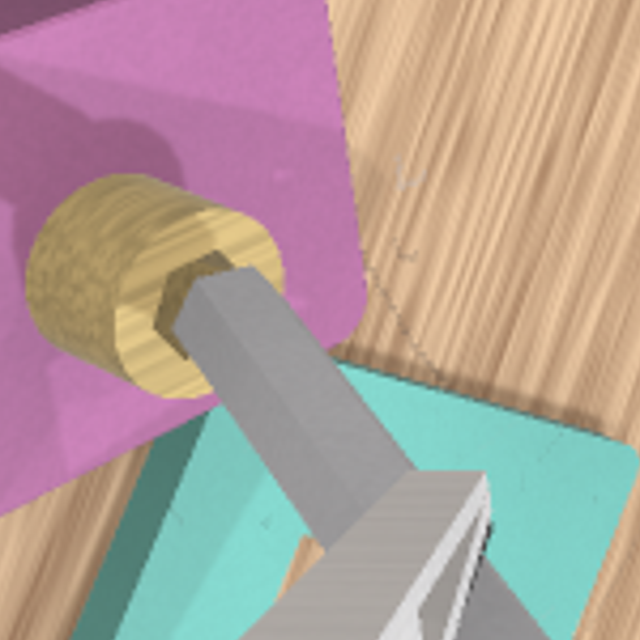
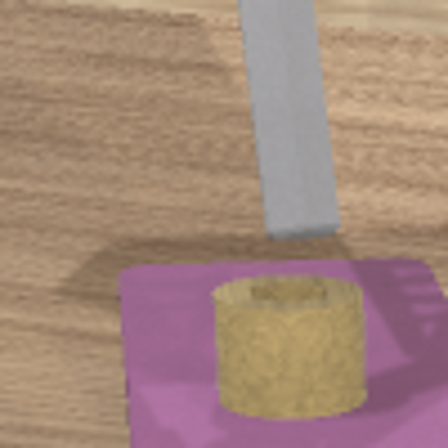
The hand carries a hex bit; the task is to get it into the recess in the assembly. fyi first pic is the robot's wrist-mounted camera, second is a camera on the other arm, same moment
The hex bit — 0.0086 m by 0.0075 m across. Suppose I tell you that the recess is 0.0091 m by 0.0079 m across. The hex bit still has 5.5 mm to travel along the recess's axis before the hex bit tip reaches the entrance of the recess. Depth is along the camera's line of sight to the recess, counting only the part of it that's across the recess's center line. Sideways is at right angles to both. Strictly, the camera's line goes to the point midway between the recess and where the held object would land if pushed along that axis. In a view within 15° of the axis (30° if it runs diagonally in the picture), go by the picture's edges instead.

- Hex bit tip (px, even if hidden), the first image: (227, 311)
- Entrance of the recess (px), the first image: (201, 304)
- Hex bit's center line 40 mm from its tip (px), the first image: (433, 592)
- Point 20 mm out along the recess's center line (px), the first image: (373, 380)
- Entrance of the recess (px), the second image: (288, 292)
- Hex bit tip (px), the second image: (304, 235)
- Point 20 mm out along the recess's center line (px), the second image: (280, 96)
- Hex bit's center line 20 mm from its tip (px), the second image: (279, 40)
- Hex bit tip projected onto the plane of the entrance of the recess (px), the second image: (305, 288)
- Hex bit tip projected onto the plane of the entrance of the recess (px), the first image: (181, 291)
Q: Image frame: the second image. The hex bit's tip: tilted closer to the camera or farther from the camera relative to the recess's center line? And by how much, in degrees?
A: Closer, 19 degrees
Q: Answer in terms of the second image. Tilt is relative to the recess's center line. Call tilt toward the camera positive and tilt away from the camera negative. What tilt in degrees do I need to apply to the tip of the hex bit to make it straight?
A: -19°
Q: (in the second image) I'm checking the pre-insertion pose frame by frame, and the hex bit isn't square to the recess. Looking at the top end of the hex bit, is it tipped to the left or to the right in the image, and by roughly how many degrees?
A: To the left, about 5°
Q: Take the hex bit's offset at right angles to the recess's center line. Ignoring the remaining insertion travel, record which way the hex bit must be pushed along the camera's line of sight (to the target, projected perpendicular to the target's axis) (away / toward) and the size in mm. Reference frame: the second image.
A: Toward, 1.6 mm
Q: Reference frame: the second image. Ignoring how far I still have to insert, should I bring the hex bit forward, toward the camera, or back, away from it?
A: I should bring it forward.
